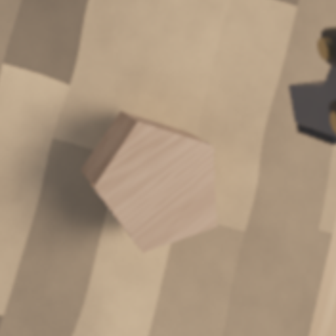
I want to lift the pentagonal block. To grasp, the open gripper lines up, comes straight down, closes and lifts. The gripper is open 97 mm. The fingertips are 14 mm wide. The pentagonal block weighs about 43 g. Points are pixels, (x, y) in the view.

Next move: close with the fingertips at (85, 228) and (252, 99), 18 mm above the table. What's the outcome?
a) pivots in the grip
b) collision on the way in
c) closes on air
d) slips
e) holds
e
